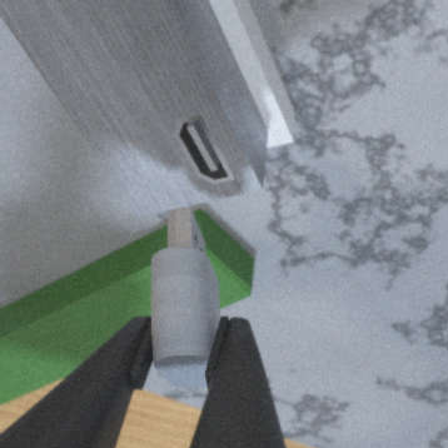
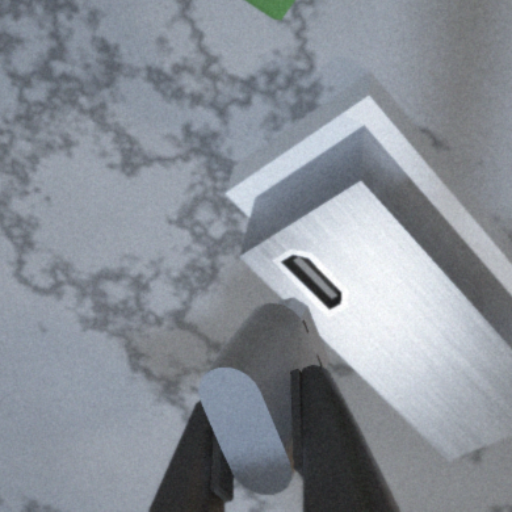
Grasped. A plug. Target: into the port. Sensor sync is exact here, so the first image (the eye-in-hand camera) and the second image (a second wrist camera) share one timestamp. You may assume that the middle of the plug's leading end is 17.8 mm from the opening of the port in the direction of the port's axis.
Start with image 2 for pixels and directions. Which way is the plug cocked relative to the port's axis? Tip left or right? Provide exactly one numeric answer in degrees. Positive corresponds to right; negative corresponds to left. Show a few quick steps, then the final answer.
Tip at [307, 335]
20 mm back along its center line: [266, 399]
If it were straight, that would be at [294, 431]
The difference has a component of 32.0 px left
At about 7.04 px/mm, that's 32.0 / 7.04 = 4.5 mm
Its back end leans asin(4.5 / 20) = 13° that way, so its tip points right
Answer: 13

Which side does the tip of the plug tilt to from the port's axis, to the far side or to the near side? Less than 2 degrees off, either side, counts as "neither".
far side

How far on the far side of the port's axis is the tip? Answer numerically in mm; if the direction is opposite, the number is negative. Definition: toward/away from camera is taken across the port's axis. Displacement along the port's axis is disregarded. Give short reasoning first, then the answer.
Image 2: tip at [307, 335], port at [315, 280]
Image 1: tip at [185, 225], port at [202, 152]
Let g be the gap along the axis, d the offset away from image 2's camera, and s the offset to the right in image 2
s ≈ -0.2 mm
In image 2 it looks 8.9 mm out along the axis: 0.64 g + 0.77 d = 8.9
In image 1 it looks 13.8 mm out along the axis: 0.64 g - 0.75 d - 0.17 s = 13.8
Solving: g = 17.8 mm, d = -3.2 mm
Answer: -3.2

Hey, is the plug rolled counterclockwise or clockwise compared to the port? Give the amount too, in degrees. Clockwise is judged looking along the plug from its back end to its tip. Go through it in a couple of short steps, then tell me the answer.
Across its tip, its midline runs from [291, 296] to [322, 372]
Matched to the port, that would run from [282, 300] to [331, 369]
So it's rolled about 15° clockwise
Answer: clockwise, 15 degrees

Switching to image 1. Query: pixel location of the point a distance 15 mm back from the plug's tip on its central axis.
[187, 300]

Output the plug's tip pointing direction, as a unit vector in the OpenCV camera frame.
[-0.12, -0.92, 0.37]

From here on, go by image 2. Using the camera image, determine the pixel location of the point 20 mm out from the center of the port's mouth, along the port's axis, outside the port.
[305, 358]

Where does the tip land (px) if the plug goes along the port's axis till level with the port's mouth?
[315, 267]

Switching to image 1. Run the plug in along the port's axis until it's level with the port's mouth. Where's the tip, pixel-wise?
[197, 163]

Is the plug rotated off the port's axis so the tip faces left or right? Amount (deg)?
left, 10 degrees
